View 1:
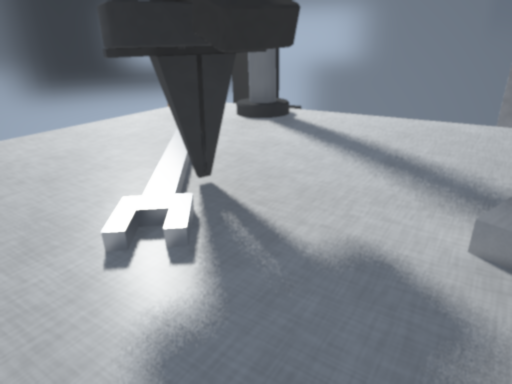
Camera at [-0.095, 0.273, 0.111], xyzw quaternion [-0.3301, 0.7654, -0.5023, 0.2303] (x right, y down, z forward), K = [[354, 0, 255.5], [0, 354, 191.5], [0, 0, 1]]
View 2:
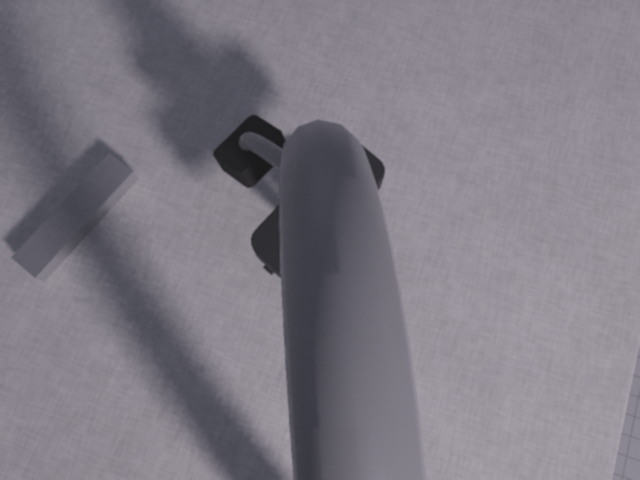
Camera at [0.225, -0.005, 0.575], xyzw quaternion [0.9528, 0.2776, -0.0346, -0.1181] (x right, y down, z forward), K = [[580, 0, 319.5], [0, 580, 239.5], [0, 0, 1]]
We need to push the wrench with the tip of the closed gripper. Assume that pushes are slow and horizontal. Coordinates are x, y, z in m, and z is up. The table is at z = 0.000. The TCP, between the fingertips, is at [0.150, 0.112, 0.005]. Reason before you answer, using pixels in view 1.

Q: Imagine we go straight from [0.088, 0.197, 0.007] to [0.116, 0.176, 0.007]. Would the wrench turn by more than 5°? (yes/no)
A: Center of mass: [171, 171]
Path: [145, 233] to [155, 207]
Looking along the push, its line passes 0.001 m left of the center of mass.
That leaves almost no lever to turn it.
Answer: no
